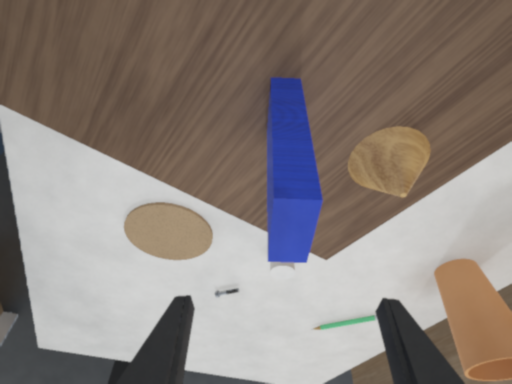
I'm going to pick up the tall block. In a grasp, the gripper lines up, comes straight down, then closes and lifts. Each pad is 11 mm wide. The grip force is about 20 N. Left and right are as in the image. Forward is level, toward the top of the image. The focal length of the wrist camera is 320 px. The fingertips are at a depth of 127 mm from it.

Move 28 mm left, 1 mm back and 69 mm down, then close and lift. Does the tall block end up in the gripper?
No
